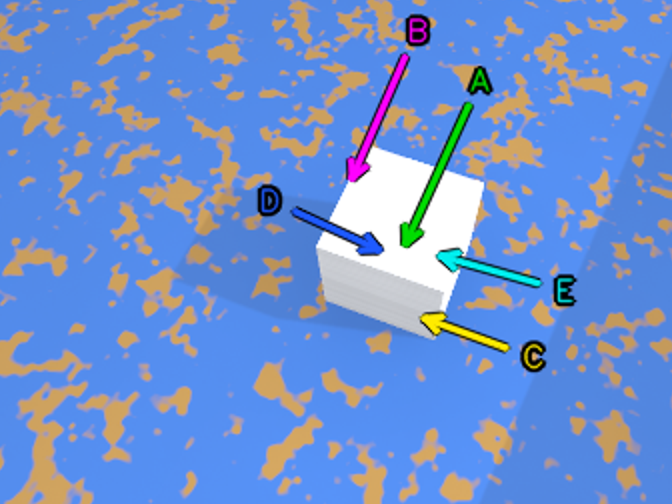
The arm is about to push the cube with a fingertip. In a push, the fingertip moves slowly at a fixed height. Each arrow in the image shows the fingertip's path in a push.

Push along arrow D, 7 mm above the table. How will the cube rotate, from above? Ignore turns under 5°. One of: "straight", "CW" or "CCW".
straight
